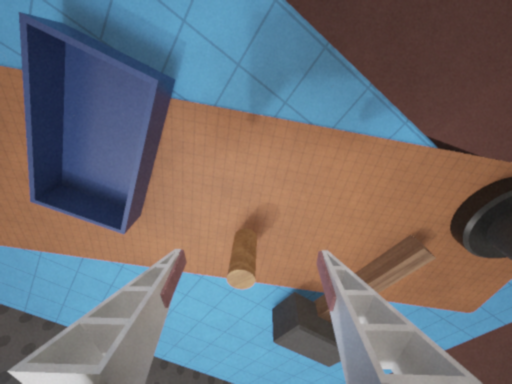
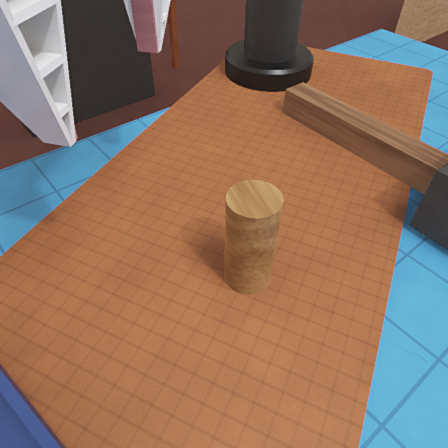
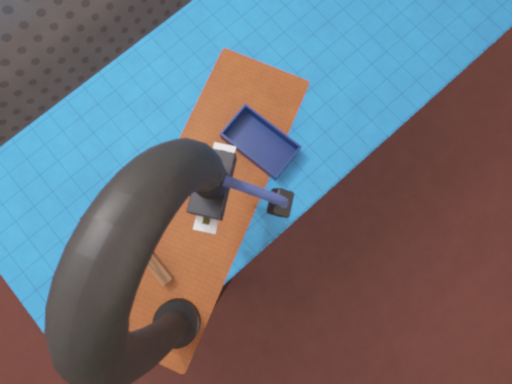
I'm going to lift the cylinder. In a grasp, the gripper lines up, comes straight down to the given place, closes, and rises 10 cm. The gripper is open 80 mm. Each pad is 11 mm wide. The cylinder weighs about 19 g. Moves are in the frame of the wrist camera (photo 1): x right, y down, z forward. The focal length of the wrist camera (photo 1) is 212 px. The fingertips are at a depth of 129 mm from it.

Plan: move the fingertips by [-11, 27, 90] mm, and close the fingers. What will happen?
It's held firmly, and lifts cleanly.

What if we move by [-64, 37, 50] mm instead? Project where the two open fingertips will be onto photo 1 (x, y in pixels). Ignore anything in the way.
[130, 281] and [223, 282]

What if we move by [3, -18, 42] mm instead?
[205, 218] and [305, 219]
